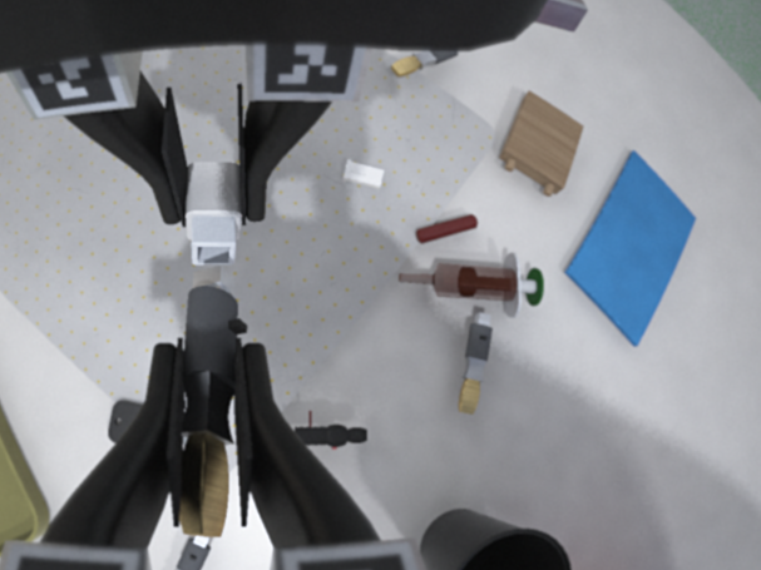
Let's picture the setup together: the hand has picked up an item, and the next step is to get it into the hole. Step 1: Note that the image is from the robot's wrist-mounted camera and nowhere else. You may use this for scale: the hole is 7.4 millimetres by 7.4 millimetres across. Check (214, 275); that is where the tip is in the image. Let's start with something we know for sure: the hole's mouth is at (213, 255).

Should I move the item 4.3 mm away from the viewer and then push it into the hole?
Not yet. Tilt the item's back end 3° to the right and 4° away from the viewer, pivoting on its tip. Turn it 29° clockwise, as seen from its back end. Then make that move, and push it straight in.

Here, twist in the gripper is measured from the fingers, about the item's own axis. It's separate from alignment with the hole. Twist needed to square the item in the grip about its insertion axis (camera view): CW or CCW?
CW

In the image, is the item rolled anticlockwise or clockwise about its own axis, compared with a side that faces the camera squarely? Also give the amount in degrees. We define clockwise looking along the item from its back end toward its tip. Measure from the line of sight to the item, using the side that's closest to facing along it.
anticlockwise, 30°
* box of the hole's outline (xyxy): [197, 246, 229, 263]
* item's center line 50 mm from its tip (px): (203, 508)
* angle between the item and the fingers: 32°
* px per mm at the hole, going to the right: 4.3
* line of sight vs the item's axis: 57°
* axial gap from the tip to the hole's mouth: 7.9 mm
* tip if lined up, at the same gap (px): (213, 284)
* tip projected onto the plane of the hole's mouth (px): (214, 245)
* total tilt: 5°
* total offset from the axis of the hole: 4.3 mm
